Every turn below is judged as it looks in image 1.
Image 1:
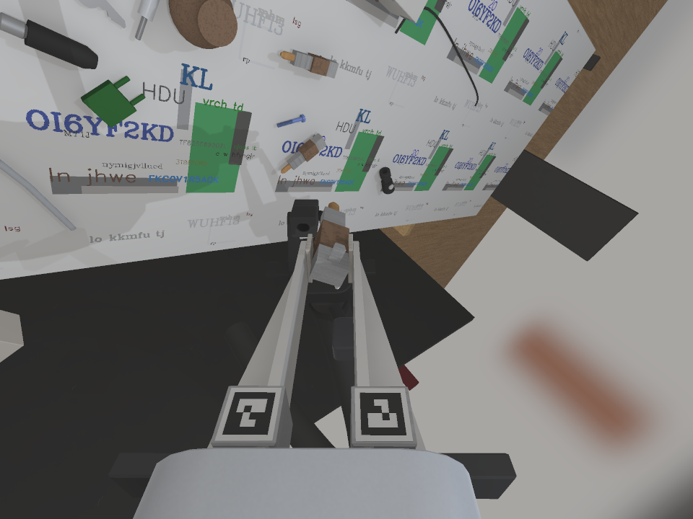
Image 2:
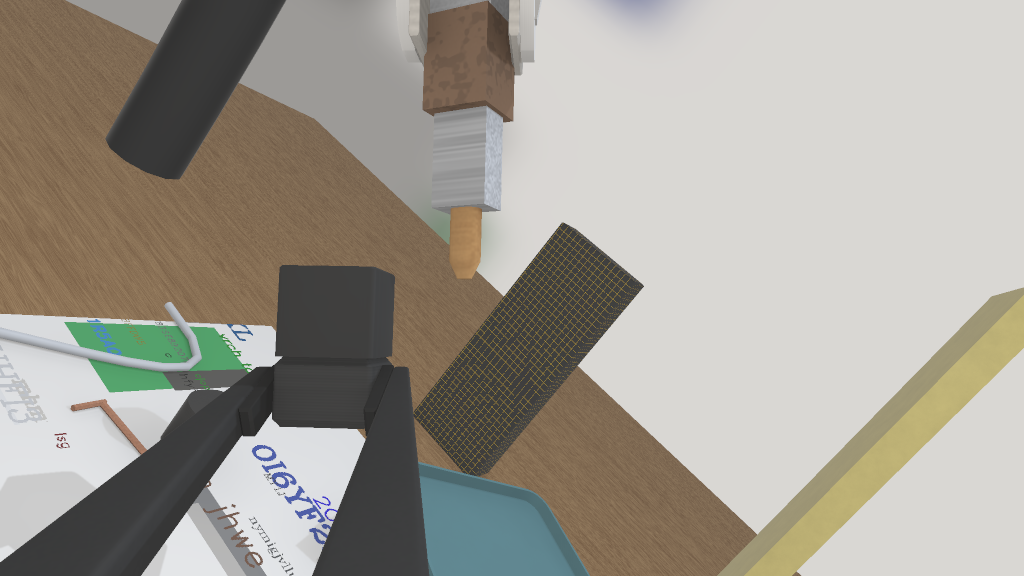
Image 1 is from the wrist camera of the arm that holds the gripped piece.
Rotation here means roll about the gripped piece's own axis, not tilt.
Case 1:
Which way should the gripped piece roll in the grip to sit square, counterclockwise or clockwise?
Counterclockwise
